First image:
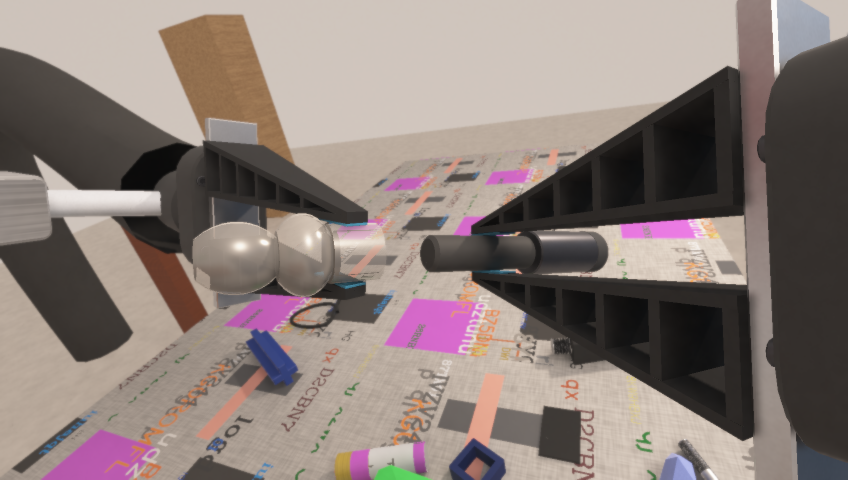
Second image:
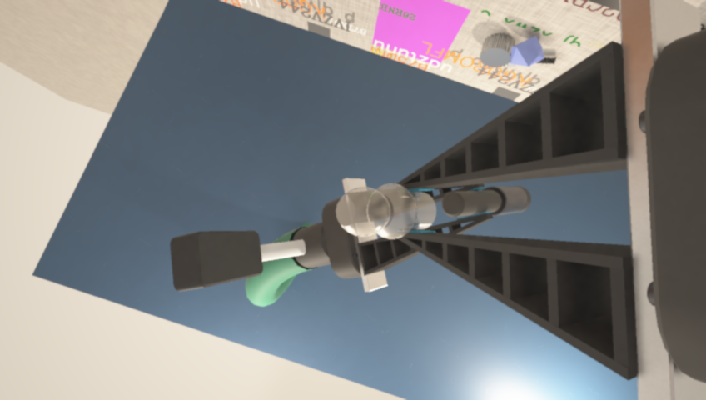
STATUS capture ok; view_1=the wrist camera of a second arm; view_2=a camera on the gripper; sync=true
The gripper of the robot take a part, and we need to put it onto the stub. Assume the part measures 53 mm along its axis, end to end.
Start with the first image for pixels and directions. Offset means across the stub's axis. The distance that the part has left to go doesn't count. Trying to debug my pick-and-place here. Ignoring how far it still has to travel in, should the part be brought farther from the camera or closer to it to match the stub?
Farther
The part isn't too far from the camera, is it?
No, it isn't.
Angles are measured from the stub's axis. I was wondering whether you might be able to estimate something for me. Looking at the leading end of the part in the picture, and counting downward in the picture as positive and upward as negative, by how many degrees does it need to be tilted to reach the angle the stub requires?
+2°
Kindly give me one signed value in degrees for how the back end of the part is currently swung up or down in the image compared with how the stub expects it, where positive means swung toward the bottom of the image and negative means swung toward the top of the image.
+2°
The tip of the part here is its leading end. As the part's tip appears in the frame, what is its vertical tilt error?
Tip tilted up
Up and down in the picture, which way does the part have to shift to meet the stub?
Down
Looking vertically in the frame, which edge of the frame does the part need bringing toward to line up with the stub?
The bottom edge
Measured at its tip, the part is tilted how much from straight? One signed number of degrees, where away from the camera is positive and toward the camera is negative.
-2°
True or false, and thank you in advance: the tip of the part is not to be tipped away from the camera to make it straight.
False
